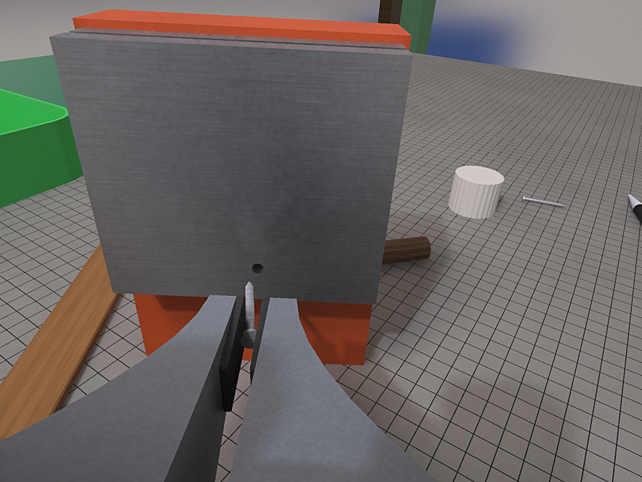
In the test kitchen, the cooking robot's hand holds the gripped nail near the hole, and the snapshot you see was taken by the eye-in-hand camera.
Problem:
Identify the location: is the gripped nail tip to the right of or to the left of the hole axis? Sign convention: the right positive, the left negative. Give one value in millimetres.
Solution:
-1.5
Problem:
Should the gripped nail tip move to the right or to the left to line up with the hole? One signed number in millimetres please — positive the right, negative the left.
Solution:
+1.5
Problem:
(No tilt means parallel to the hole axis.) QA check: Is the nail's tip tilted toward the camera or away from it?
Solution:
The tip is tilted 11° away from the camera.
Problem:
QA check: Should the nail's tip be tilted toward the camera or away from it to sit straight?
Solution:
The tip should be tilted 11° toward the camera.
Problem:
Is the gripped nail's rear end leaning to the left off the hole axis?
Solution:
No
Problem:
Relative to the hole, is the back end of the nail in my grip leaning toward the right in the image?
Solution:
Yes
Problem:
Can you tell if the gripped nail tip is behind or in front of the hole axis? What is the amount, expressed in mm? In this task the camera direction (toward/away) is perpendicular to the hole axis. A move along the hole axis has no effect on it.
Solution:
In front, 1.0 mm
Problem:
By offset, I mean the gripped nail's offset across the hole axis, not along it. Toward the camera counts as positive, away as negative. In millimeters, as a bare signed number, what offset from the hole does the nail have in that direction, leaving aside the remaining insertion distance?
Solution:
1.0
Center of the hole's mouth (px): (257, 268)
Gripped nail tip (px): (249, 281)
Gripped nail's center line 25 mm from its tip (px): (250, 334)
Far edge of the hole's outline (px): (256, 273)
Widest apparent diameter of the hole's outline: 12 px
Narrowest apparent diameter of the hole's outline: 10 px
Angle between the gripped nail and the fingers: 13°
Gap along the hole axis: 8.0 mm
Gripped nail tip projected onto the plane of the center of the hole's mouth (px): (253, 264)
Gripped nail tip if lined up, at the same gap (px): (254, 285)
